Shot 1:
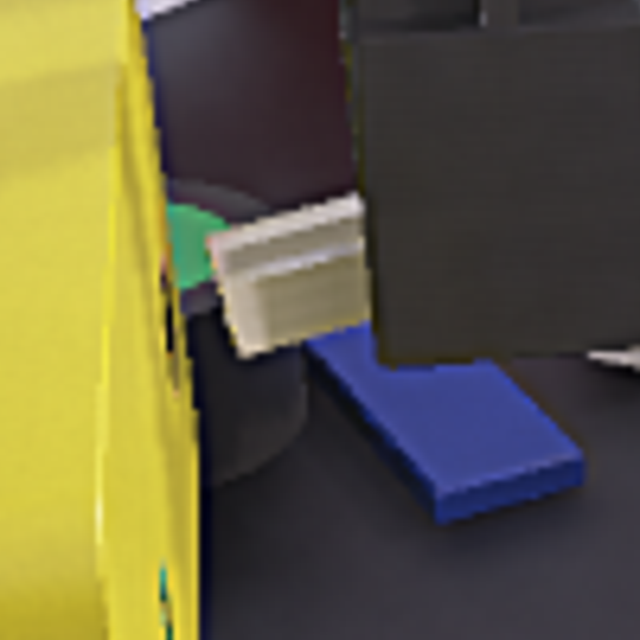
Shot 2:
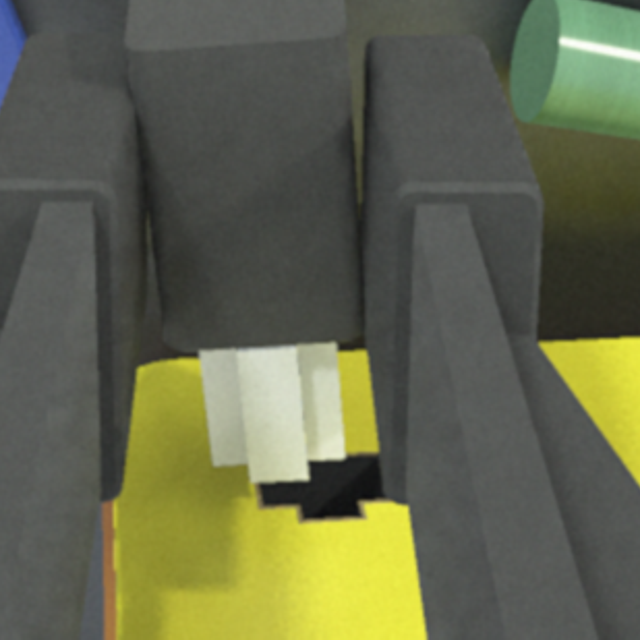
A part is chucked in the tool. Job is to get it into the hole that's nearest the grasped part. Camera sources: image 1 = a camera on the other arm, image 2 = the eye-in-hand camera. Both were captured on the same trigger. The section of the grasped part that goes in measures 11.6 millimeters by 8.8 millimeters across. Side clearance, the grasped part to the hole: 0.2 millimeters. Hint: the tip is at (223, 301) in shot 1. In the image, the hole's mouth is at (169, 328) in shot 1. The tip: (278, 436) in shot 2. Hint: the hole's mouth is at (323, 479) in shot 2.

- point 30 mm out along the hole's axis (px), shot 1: (504, 302)
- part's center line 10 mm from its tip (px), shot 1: (330, 271)
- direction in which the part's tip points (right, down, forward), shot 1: [-0.95, 0.29, -0.12]
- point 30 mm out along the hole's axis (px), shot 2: (328, 178)
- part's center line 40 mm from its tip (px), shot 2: (240, 55)
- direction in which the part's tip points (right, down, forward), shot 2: [0.09, 0.90, 0.43]
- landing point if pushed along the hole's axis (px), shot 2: (278, 483)
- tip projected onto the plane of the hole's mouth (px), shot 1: (169, 305)
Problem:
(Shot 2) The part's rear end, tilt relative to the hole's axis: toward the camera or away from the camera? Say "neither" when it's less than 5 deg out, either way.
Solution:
toward
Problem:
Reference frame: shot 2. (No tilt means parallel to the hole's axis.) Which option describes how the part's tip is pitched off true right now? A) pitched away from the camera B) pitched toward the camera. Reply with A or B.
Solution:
A
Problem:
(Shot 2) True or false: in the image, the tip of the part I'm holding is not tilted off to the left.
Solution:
True
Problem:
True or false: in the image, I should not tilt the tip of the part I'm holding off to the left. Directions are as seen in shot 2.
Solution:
False
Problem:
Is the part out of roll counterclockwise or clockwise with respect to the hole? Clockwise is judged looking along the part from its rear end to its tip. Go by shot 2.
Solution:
clockwise
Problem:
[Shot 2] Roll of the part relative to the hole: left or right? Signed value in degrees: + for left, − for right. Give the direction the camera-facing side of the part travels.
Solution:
+6
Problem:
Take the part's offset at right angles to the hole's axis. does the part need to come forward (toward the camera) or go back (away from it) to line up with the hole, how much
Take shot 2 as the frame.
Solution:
back, 0.7 mm
